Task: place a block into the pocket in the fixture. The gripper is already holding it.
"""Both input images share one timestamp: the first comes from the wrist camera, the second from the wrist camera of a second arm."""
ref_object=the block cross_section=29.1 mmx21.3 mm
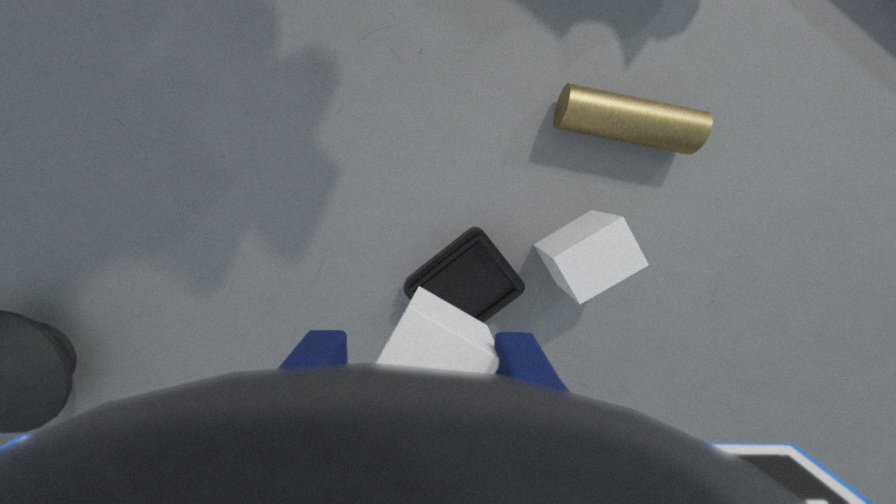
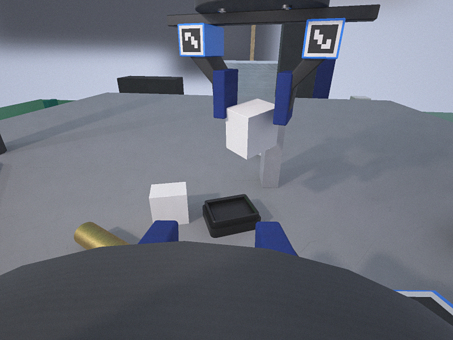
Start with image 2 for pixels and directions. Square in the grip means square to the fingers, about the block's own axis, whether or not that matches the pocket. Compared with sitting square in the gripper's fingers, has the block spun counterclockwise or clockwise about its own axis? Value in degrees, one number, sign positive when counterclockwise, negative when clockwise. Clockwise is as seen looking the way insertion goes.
-29
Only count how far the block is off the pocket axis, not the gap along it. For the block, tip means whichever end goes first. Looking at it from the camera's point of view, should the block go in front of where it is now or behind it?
behind
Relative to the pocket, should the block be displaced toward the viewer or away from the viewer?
Away from the viewer
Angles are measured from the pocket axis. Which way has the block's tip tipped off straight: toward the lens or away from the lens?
Away from the lens, by 9°.
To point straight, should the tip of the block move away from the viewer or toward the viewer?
toward
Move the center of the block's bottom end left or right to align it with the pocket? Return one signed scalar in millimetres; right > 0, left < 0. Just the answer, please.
-14.0
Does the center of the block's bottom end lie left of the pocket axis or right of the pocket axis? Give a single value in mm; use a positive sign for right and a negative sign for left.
14.0
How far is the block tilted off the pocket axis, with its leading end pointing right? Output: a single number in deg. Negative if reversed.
1
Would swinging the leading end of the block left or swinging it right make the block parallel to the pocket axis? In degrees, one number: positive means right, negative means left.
-1
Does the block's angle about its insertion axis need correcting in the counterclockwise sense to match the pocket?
No.
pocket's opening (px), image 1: (465, 291)
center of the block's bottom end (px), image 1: (426, 351)
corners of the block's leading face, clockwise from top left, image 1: (419, 286), (486, 325), (433, 415), (366, 377)
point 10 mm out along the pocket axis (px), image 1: (467, 299)
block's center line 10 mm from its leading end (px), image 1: (424, 363)
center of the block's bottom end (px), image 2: (251, 146)
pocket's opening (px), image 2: (230, 206)
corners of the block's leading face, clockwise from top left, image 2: (226, 147), (255, 135), (276, 145), (246, 159)
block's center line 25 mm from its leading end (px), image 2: (252, 113)
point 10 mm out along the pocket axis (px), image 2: (231, 196)
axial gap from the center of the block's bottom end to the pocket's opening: 56.0 mm
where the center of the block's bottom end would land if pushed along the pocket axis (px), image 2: (247, 210)
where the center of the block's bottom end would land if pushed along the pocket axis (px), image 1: (430, 291)
